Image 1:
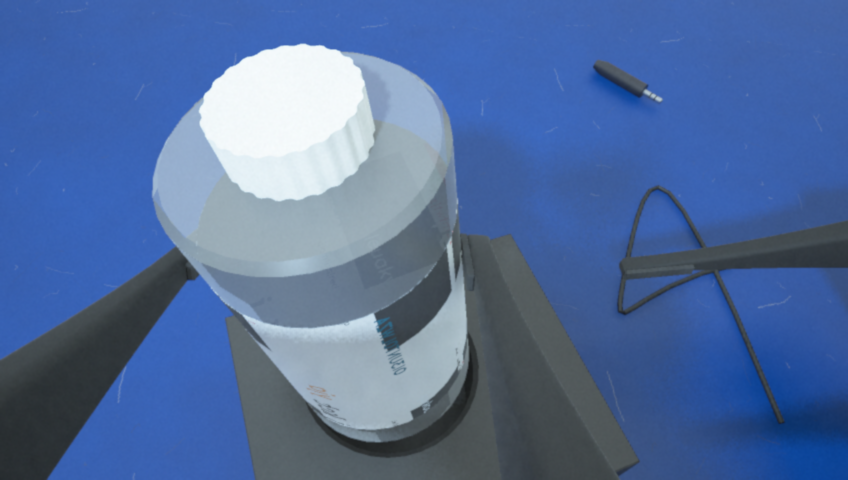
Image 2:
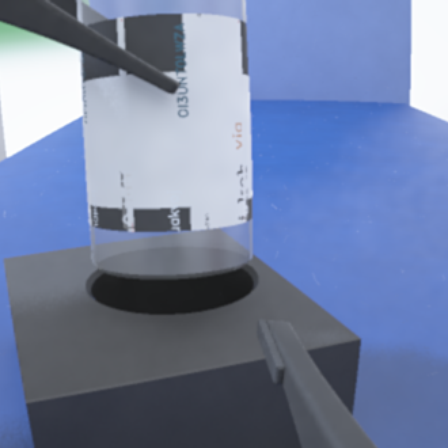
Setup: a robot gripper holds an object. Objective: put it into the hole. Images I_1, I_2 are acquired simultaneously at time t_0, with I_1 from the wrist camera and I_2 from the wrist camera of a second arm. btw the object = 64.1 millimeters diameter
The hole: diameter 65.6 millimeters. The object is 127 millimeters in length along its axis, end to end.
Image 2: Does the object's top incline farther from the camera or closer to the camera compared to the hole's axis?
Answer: farther
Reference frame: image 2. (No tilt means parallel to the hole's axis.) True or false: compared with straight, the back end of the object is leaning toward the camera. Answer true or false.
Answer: false
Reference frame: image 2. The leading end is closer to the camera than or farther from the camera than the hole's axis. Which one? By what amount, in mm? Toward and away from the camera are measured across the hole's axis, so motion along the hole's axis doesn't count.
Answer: farther, 2.0 mm
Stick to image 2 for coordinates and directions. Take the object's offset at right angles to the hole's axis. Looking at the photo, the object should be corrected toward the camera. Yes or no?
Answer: Yes
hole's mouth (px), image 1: (390, 364)
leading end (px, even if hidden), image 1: (384, 357)
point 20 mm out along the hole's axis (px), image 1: (389, 343)
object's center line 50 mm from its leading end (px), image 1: (359, 293)
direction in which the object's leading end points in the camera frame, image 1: [0.10, 0.57, 0.82]
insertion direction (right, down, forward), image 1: [-0.04, 0.58, 0.82]
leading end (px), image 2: (172, 261)
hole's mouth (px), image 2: (171, 278)
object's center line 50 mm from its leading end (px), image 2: (167, 135)
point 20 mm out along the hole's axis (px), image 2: (169, 230)
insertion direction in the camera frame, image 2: [0.05, 0.90, 0.43]
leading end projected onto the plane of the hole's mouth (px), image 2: (173, 276)
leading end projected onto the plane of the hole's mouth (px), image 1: (385, 363)
